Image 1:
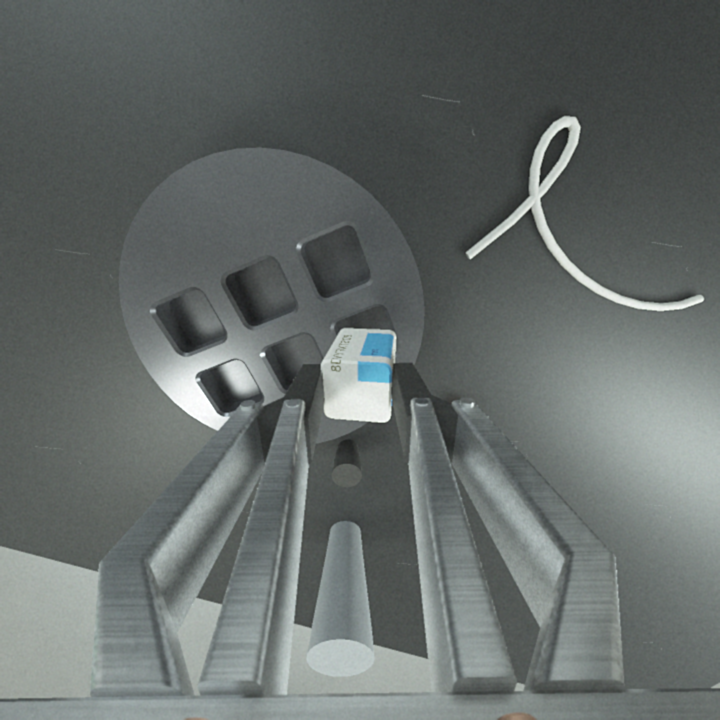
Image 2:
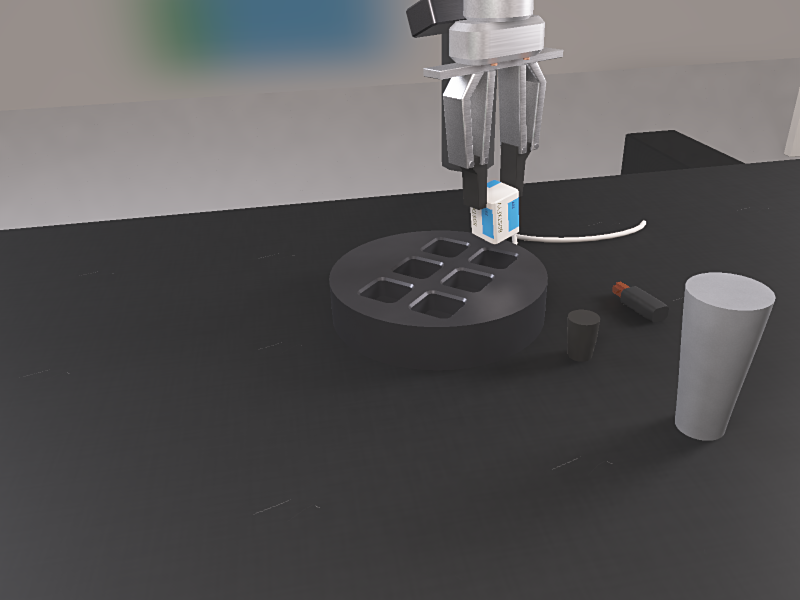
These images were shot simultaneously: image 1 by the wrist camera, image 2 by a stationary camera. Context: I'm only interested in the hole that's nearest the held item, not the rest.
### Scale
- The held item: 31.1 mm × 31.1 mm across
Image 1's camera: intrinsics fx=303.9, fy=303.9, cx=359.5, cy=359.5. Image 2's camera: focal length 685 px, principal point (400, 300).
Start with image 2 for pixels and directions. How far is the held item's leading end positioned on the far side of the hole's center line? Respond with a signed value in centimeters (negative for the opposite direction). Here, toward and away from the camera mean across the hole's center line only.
-0.07
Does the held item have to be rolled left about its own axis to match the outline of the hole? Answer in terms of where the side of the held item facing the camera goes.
No
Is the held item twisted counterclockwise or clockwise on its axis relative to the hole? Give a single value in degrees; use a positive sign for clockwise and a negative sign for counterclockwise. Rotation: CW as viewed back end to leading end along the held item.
20
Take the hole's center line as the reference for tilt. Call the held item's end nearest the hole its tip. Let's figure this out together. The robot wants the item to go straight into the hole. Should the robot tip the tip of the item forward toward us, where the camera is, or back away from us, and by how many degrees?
Forward toward us, 9 degrees.
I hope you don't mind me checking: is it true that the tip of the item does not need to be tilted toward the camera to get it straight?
No
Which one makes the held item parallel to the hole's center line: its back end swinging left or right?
Right
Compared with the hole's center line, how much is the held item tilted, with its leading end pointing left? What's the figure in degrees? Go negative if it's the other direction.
-4
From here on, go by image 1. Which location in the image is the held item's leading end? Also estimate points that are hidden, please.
(367, 354)
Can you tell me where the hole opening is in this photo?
(366, 338)
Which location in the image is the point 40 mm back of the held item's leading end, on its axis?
(356, 392)
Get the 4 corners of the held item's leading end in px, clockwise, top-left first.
(341, 329), (394, 331), (392, 378), (343, 375)
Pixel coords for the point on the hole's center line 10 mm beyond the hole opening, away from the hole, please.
(366, 344)
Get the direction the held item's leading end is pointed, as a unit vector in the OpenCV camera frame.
[0.15, -0.44, 0.89]
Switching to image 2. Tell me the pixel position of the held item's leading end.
(495, 232)
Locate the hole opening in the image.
(493, 257)
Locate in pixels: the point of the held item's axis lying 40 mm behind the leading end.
(493, 191)
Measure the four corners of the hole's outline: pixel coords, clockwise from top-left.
(467, 261), (485, 247), (519, 254), (502, 269)
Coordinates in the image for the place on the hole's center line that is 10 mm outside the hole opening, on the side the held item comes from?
(494, 247)
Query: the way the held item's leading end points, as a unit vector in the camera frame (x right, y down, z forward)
[0.12, 0.80, 0.59]
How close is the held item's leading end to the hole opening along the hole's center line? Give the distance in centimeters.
2.50 cm
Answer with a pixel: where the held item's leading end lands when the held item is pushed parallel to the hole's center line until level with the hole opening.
(494, 258)
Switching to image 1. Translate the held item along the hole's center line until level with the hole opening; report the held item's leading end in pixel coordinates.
(366, 340)
